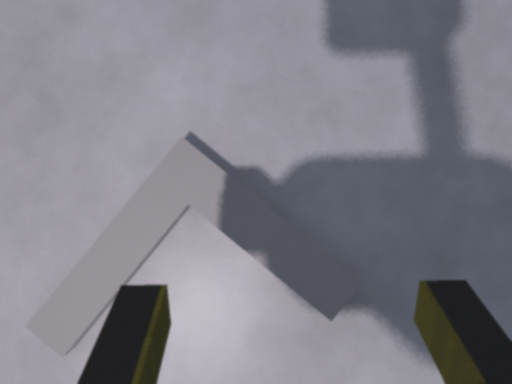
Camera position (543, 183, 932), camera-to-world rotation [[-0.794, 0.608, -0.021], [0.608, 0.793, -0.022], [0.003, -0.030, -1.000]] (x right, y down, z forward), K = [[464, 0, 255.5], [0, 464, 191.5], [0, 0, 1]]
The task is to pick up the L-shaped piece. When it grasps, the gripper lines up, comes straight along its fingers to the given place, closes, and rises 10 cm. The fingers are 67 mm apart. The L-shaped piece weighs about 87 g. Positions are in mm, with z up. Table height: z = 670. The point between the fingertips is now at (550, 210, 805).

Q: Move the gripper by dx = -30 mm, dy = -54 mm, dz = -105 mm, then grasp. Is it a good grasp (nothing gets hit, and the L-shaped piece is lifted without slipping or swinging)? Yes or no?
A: No

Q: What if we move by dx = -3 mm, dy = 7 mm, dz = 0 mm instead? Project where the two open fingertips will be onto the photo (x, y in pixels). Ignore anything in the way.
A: (194, 316) and (440, 312)
